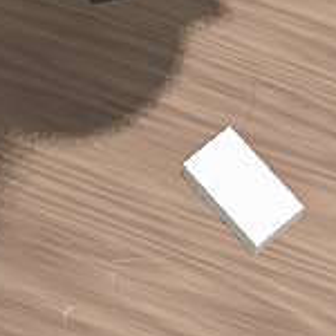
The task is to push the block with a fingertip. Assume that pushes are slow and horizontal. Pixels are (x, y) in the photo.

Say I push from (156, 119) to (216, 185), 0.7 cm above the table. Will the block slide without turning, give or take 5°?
No.
